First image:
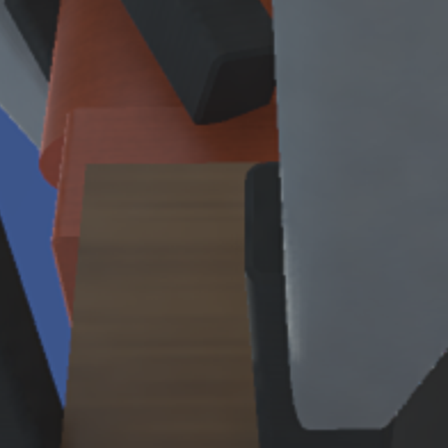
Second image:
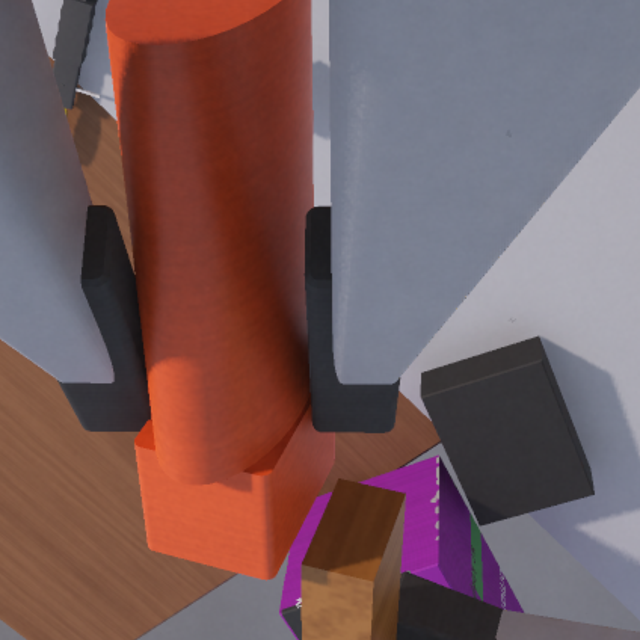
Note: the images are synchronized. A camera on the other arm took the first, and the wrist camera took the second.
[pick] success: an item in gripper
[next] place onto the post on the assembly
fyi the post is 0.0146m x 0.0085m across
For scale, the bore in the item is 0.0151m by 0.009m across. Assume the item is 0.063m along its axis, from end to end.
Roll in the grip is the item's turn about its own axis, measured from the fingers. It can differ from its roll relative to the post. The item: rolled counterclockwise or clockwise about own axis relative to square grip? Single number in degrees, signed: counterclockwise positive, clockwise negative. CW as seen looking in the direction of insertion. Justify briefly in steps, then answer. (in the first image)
Across its leading end, its midline runs from x=62, y=296 to x=305, y=292
Square in the fingers, that would run from x=63, y=271 to x=300, y=317
So it's rolled about 19° clockwise
Final answer: -19

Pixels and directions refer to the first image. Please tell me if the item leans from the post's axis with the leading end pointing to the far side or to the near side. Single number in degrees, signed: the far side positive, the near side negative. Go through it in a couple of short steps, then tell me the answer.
Leading end at x=183, y=294
20 mm back along its center line: x=194, y=134
If it were straight, that would be at x=190, y=132
The difference has a component of 2.1 px to the far side
At about 7.23 px/mm, that's 2.1 / 7.23 = 0.3 mm
Its tail end leans asin(0.3 / 20) = 1° that way, so its leading end points to the near side
Final answer: -1

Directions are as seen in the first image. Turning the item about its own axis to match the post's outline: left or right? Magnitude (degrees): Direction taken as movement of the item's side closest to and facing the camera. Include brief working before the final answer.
Across its leading end, its midline runs from x=62, y=296 to x=305, y=292
Matched to the post, that would run from x=61, y=293 to x=305, y=295
So it's rolled about 2° left
Final answer: Right, 2°

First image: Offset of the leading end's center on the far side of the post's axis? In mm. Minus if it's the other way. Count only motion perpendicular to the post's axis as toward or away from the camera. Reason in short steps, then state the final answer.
The first image: leading end at x=183, y=294, post at x=178, y=198
The second image: leading end at x=244, y=502, post at x=355, y=527
Let g be the gap along the axis, d the offset away from the first image's camera, and s the offset to the right in the first image
s ≈ 0.8 mm
In the first image it looks -8.6 mm out along the axis: 0.75 g - 0.66 d = -8.6
In the second image it looks -13.1 mm across the axis (right is positive): -0.99 d + 0.17 s = -13.1
Solving: g = 0.3 mm, d = 13.4 mm
Final answer: 13.4

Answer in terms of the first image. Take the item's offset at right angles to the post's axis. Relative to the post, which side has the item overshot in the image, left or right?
Right

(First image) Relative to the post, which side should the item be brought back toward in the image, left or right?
Left
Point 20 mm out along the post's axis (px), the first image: x=186, y=31
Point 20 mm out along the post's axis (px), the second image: x=359, y=397
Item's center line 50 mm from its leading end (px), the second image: x=221, y=115
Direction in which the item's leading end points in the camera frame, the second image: [0.00, 0.79, 0.62]
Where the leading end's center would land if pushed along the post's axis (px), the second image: x=245, y=505
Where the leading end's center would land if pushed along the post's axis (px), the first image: x=183, y=298

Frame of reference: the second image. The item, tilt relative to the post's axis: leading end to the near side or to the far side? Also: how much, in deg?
Near side, 1°

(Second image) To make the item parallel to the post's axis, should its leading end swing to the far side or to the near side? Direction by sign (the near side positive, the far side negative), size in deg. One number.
-1
